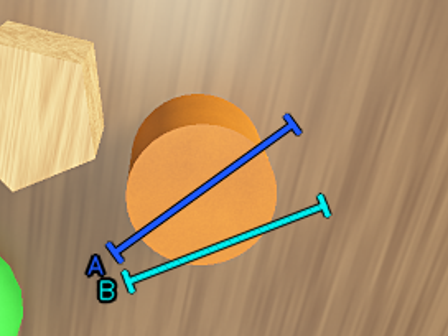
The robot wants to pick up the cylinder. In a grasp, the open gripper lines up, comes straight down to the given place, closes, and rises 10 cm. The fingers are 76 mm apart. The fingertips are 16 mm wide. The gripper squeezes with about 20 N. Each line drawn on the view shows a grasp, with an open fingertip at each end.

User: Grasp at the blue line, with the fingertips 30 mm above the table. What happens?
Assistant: It's held firmly, and lifts cleanly.
